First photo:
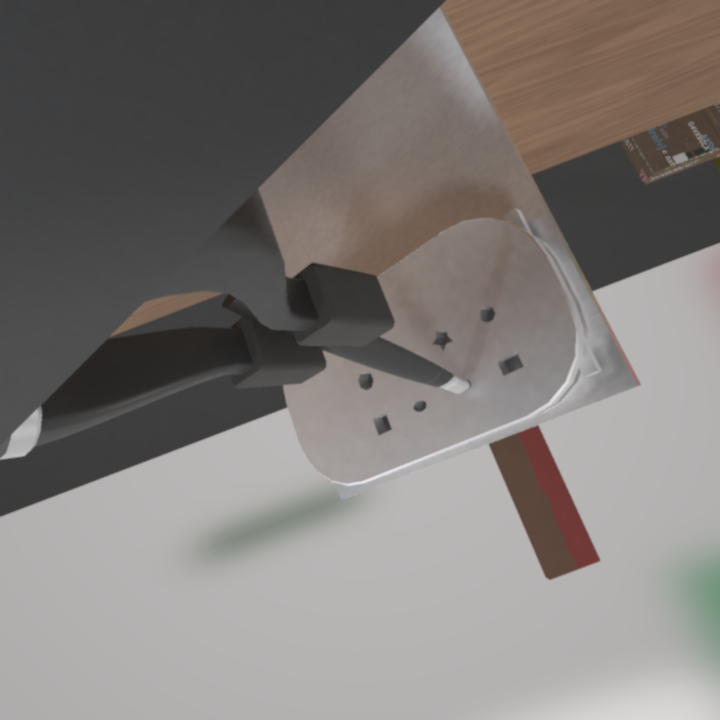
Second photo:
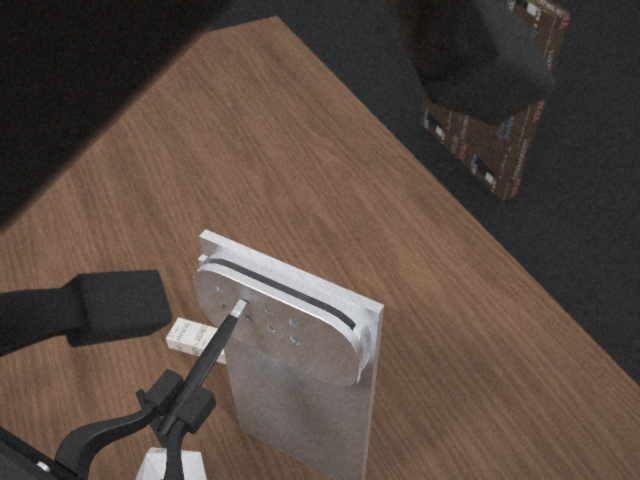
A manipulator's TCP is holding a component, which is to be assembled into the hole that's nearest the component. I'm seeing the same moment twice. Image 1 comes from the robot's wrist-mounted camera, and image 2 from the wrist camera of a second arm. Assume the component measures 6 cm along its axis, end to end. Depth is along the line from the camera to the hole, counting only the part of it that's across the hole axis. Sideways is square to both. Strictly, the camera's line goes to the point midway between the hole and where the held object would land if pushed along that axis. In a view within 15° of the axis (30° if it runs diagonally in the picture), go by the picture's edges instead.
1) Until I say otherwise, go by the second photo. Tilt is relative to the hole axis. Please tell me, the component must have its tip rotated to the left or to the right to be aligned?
To the right.
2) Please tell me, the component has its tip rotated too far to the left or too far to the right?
Too far to the left.
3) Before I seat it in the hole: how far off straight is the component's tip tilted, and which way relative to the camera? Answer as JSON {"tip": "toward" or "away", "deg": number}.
{"tip": "toward", "deg": 15}
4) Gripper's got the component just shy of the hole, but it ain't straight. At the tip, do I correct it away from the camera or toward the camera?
Away
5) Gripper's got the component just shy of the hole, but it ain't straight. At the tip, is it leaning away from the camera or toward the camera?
Toward
